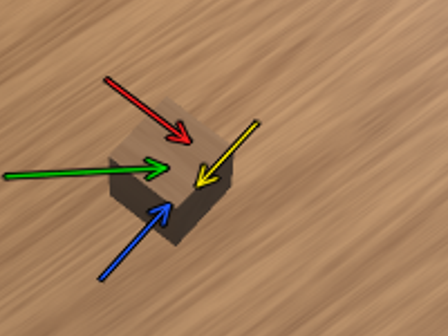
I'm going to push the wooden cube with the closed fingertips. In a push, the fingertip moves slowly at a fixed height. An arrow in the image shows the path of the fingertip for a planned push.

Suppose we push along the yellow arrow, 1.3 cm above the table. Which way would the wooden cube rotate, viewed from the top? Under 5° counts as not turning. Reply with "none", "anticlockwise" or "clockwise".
clockwise
